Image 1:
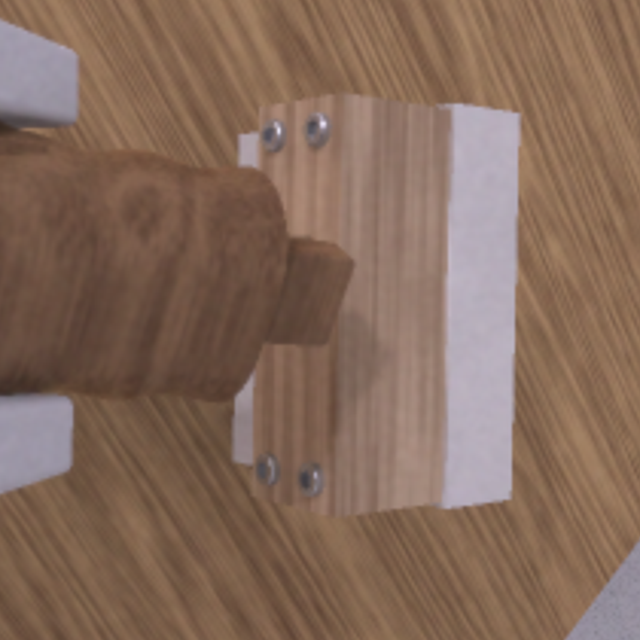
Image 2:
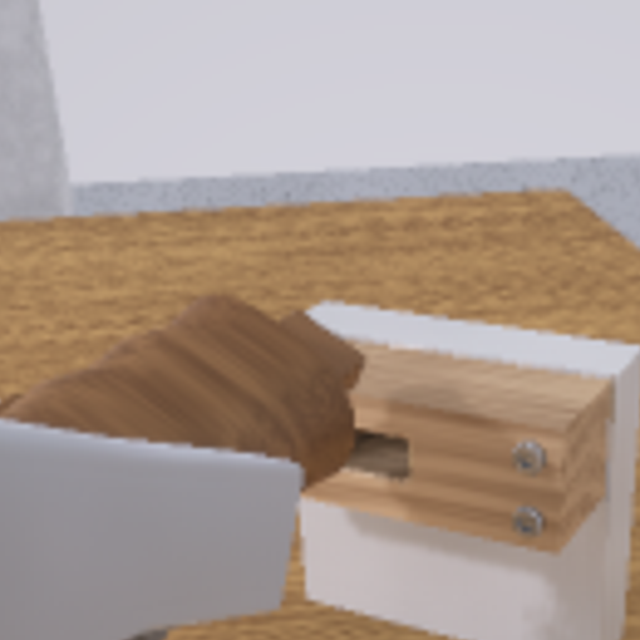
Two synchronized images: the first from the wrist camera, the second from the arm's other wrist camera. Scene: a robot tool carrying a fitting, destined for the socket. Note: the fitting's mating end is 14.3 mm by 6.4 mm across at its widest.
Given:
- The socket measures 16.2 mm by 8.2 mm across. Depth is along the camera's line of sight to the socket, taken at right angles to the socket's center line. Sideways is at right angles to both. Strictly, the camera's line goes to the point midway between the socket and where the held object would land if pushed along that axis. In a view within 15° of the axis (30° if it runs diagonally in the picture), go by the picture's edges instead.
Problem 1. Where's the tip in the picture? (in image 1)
(331, 294)

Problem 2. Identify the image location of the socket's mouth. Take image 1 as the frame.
(297, 288)

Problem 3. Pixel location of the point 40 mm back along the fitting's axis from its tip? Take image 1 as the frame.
(71, 271)

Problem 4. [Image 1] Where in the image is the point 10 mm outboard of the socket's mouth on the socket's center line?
(248, 287)

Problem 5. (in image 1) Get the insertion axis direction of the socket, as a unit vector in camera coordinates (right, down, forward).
[0.77, 0.00, 0.64]

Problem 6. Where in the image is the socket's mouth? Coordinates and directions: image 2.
(367, 453)

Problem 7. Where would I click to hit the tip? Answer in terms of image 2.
(327, 347)

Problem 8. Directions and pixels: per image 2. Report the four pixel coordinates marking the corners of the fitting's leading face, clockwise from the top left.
(298, 309), (367, 356), (356, 385), (289, 338)

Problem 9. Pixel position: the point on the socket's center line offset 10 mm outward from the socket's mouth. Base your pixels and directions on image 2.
(339, 476)

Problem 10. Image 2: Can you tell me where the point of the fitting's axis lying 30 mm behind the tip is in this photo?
(207, 427)

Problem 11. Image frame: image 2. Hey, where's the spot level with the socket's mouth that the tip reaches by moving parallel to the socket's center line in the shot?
(364, 324)

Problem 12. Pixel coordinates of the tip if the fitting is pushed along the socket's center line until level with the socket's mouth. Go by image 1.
(392, 295)

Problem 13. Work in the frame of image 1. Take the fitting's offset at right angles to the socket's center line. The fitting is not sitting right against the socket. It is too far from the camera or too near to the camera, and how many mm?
Too near to the camera, by 23.9 mm.

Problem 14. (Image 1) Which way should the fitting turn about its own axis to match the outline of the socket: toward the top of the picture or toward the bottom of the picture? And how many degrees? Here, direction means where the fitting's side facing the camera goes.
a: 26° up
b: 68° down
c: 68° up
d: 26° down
a

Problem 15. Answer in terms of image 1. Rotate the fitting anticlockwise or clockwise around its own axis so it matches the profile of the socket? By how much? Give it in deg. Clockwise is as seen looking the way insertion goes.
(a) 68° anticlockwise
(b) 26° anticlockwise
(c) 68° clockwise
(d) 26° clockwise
b

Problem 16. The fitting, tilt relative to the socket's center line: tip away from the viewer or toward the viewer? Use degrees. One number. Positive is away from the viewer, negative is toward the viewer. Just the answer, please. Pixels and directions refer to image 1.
-4

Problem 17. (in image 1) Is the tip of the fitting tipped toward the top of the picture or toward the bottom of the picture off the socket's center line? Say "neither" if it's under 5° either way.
neither

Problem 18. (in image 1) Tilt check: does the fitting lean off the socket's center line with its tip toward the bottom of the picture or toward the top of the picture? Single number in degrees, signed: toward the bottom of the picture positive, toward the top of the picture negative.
4

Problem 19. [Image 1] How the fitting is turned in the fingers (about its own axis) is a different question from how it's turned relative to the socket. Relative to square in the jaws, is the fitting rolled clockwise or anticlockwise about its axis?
Clockwise

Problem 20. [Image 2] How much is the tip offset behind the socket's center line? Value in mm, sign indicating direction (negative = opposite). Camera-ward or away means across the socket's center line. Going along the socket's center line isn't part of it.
-15.4

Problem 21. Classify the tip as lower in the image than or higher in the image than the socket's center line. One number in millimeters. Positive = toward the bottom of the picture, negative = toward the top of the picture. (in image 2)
-18.3

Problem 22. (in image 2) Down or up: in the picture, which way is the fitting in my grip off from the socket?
up
